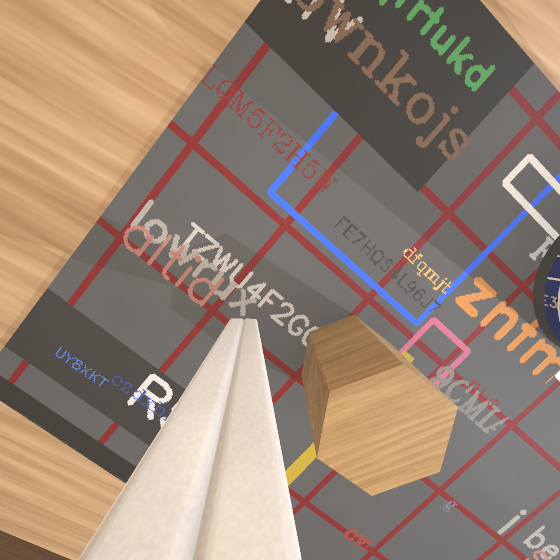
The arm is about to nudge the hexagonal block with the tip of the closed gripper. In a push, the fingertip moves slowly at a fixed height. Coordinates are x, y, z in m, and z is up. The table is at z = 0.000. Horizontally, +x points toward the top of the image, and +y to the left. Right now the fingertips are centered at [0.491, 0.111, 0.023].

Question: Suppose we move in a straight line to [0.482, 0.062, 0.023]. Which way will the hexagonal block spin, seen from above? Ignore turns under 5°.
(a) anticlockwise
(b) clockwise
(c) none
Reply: b
